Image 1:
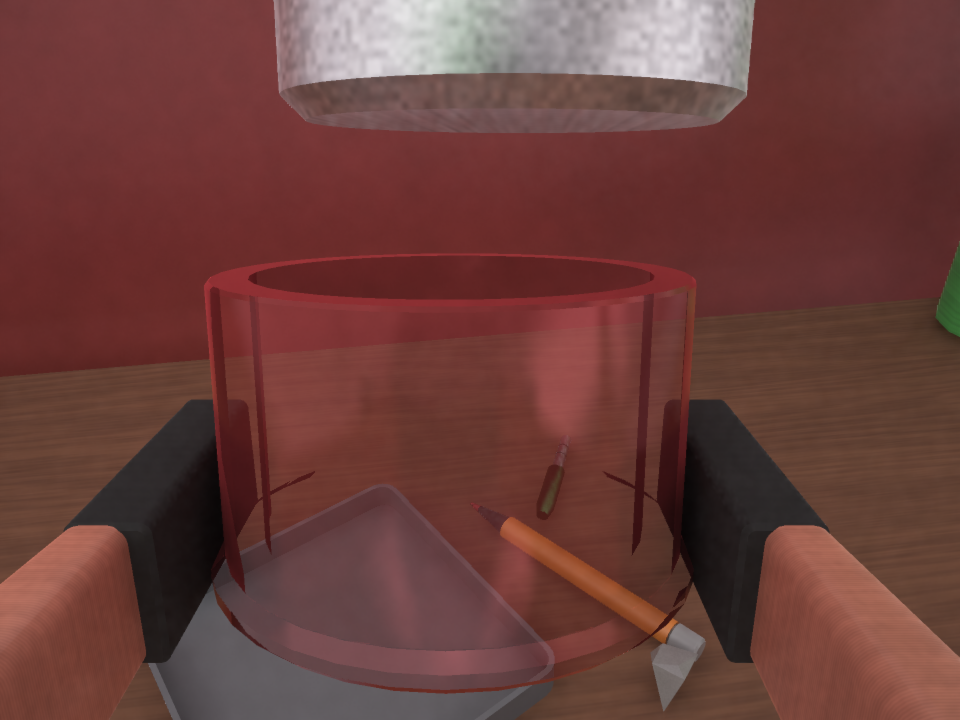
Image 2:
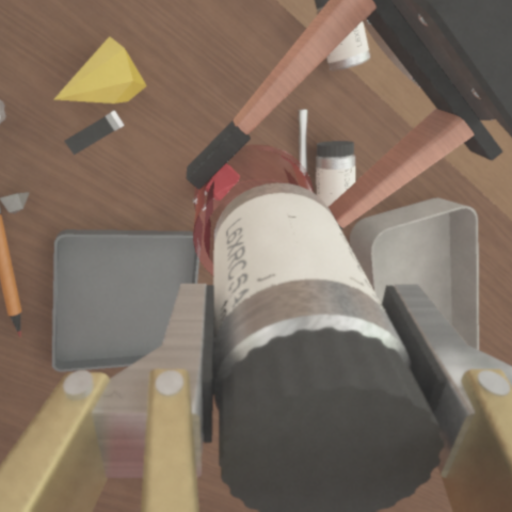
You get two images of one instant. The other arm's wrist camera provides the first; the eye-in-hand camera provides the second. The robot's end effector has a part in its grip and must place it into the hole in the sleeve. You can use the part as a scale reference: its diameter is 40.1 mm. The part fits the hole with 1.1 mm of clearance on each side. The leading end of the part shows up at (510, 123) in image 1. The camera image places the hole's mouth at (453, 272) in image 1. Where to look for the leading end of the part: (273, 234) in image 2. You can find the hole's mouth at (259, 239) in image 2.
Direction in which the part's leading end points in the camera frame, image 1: [-0.01, 0.97, 0.24]
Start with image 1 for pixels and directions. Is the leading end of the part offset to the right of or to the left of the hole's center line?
Right
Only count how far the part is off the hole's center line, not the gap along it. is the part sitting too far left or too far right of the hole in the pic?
too far right
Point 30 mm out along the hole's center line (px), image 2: (267, 292)
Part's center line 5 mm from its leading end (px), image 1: (511, 64)
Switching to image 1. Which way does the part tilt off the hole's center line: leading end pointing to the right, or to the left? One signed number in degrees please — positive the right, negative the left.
-0.3
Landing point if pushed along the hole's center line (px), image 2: (269, 213)
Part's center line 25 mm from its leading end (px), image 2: (285, 282)
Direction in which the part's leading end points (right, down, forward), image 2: [-0.02, -0.43, 0.90]
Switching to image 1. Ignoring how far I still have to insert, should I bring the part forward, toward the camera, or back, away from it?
I should bring it back.
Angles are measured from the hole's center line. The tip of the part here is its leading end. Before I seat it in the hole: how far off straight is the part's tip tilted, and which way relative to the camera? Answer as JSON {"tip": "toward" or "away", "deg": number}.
{"tip": "away", "deg": 1.5}
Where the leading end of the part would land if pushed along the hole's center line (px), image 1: (508, 283)
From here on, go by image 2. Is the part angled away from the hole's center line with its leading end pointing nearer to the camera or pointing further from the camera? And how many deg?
1.1° further
